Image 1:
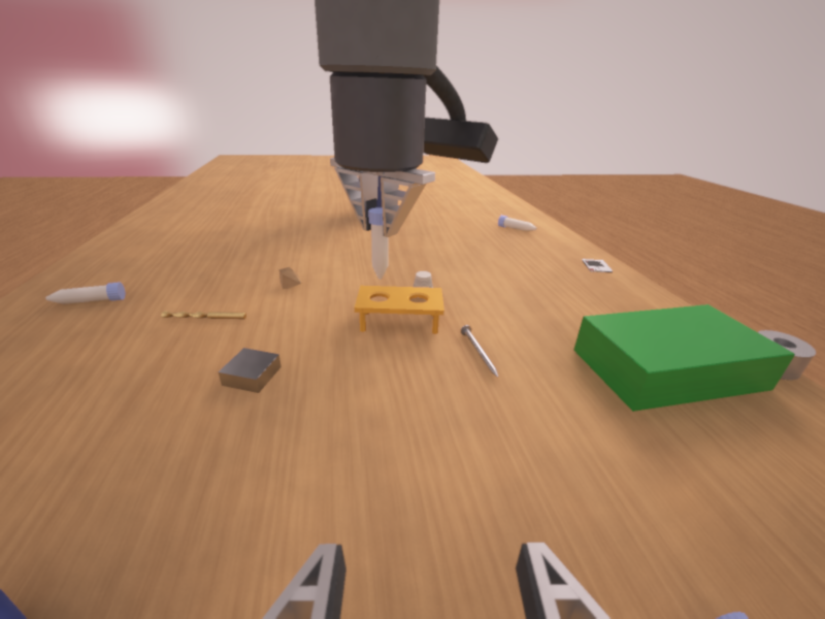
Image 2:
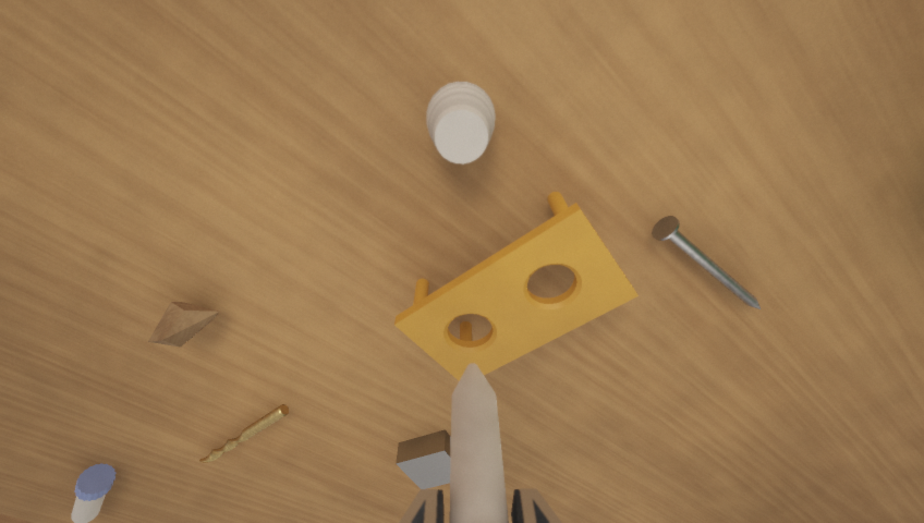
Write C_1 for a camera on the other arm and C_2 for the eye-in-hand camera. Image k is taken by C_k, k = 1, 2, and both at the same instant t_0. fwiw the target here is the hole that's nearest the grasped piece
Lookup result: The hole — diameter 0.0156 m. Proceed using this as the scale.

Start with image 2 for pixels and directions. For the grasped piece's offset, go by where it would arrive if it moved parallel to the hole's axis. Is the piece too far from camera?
No
